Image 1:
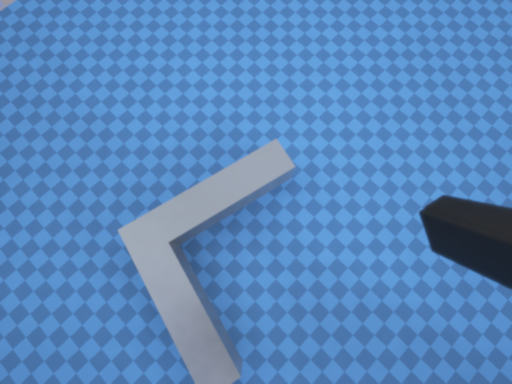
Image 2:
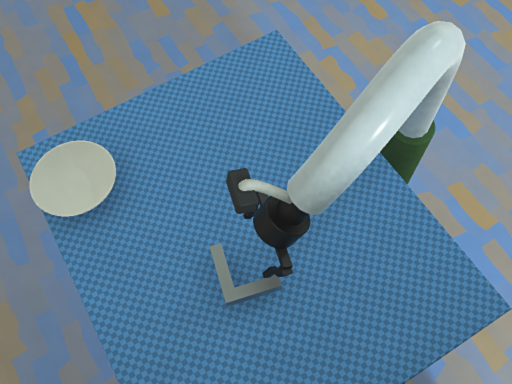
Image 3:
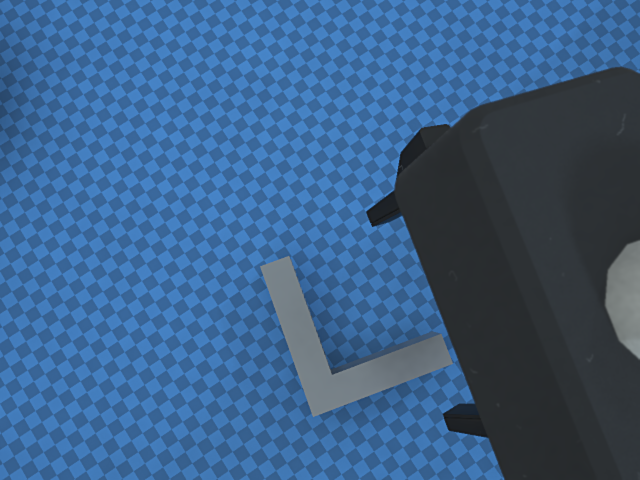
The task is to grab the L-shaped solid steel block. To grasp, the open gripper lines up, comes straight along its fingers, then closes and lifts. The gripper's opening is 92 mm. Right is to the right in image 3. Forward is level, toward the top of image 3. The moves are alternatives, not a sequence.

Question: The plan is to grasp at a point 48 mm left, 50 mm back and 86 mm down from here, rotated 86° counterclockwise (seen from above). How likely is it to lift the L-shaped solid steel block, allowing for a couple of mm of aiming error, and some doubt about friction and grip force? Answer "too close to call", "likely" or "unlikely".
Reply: unlikely

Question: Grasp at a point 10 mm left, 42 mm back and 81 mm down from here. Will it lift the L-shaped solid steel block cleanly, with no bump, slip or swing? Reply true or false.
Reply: false

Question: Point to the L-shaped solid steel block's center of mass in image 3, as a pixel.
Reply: [338, 347]

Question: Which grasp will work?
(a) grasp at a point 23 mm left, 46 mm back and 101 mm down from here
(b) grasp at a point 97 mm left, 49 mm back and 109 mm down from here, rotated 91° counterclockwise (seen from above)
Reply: (a)

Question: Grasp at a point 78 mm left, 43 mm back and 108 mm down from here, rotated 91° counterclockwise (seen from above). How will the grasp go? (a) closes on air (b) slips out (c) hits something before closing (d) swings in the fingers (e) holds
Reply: e

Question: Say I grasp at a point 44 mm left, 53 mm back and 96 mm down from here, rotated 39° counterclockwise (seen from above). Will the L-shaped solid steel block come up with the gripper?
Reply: No

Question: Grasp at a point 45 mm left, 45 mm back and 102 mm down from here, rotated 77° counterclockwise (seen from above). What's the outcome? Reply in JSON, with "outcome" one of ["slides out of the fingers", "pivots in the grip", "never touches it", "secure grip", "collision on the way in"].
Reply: {"outcome": "collision on the way in"}
